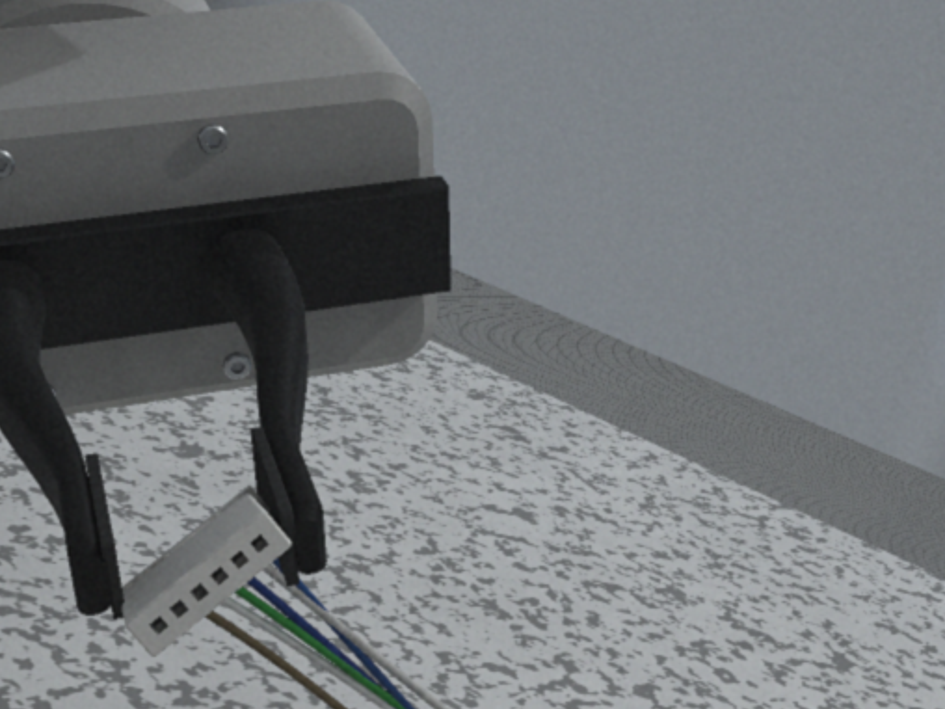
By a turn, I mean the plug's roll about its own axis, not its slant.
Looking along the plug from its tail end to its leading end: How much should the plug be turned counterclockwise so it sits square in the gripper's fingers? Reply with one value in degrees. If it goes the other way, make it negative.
30
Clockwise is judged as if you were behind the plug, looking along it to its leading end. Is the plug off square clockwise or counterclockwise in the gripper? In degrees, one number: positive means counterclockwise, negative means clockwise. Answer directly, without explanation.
-30
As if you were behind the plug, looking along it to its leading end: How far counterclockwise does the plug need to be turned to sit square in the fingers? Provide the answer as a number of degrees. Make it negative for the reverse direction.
30
